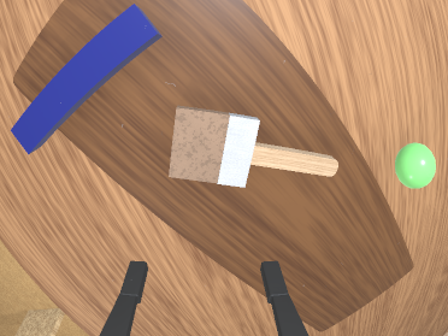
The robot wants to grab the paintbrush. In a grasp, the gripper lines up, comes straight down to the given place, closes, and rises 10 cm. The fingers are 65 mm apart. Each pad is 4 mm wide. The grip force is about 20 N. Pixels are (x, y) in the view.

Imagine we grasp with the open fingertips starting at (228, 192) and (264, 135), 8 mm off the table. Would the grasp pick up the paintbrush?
Yes.
